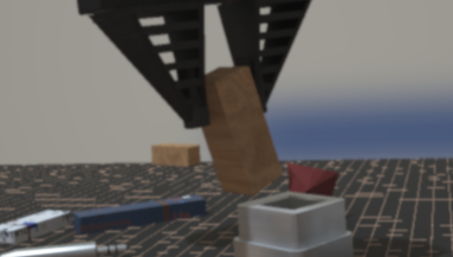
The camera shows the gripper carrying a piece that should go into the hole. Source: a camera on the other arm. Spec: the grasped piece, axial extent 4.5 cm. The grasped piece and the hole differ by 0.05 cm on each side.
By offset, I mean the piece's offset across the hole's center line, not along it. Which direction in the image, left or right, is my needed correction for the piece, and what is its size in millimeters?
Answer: Right, 13.5 mm
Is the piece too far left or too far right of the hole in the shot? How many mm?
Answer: Left, 13.5 mm
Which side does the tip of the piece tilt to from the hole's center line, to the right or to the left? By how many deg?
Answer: Right, 14°
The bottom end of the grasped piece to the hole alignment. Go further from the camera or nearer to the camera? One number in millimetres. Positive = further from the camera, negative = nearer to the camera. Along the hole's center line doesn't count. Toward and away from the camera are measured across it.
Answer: -12.5
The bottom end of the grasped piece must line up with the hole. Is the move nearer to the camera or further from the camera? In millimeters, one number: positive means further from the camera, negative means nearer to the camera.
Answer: -12.5
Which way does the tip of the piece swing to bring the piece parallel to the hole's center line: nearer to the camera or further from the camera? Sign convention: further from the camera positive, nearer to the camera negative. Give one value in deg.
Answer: -13
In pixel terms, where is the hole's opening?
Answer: (290, 201)
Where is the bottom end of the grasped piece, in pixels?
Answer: (253, 184)
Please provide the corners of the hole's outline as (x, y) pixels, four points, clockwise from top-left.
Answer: (255, 203), (288, 195), (326, 200), (293, 209)
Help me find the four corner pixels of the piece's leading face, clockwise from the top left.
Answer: (226, 191), (253, 173), (280, 176), (252, 196)
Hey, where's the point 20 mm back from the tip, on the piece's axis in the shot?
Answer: (237, 136)
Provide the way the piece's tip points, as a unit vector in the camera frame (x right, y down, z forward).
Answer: [0.29, 0.93, 0.21]
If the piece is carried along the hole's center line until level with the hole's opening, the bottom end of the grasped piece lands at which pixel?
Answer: (254, 197)
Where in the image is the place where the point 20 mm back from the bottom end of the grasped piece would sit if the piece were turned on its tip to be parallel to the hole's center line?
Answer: (250, 131)
